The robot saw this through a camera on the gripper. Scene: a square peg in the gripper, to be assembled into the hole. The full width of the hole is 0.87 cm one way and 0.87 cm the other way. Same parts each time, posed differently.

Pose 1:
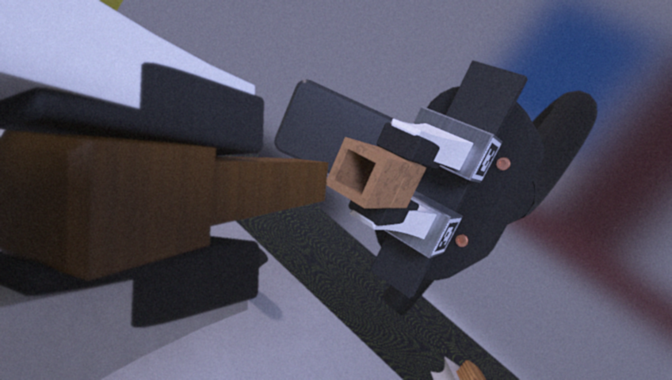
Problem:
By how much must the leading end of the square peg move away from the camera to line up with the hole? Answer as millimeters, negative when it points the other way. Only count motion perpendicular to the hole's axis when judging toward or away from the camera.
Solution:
+0.8
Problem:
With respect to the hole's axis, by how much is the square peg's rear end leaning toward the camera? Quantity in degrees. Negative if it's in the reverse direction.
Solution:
+12
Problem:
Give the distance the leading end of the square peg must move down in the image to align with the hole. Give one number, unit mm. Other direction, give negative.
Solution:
-2.8
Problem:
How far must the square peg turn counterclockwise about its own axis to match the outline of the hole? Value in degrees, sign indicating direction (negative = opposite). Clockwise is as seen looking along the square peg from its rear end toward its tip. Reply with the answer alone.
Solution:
-19
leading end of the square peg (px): (309, 179)
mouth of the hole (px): (354, 171)
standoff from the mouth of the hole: 18.7 mm

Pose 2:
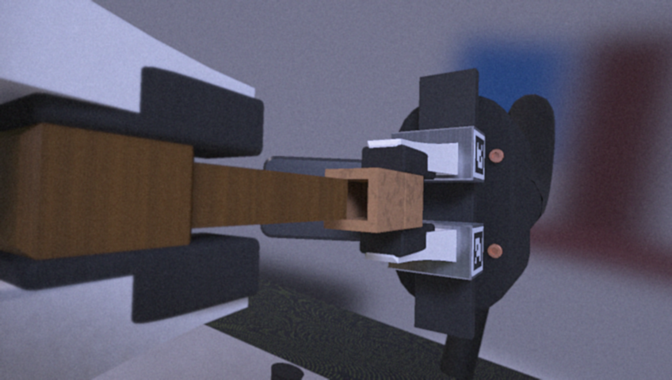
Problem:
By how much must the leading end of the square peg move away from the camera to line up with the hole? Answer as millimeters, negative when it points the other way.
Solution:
0.0
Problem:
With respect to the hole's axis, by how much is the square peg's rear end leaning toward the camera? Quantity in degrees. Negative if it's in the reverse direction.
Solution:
0
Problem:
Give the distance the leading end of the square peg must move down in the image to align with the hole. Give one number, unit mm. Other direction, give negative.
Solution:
0.0
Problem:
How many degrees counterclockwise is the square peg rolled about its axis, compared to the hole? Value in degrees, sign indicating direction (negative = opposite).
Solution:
0
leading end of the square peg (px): (330, 198)
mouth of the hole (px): (349, 199)
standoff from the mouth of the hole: 7.3 mm

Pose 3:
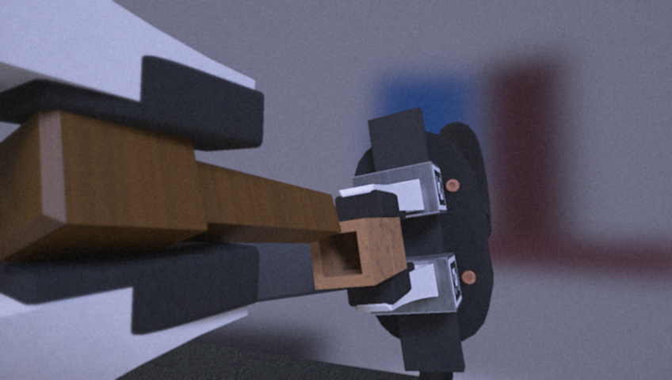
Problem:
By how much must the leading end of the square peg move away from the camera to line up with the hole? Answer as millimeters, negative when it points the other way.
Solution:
-1.4
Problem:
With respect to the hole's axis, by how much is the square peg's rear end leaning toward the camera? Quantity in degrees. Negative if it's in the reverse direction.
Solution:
-3
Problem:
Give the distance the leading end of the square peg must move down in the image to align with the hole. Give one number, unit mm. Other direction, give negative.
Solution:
+7.5
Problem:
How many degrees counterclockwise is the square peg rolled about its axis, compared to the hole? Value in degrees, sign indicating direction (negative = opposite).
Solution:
+10
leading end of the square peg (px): (320, 219)
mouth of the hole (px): (339, 254)
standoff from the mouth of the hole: 3.9 mm

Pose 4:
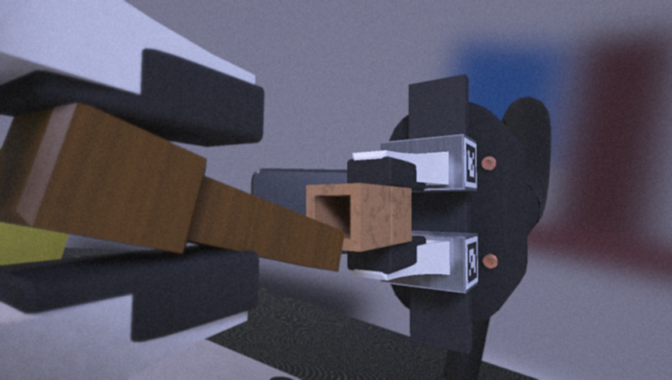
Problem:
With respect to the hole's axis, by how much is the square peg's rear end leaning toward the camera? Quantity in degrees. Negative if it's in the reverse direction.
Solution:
+3
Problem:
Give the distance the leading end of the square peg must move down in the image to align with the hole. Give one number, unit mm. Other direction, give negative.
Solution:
-6.3
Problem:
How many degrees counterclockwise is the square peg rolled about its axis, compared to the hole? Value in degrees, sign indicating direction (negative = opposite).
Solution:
-2
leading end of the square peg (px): (324, 249)
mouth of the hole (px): (332, 216)
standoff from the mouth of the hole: 3.1 mm
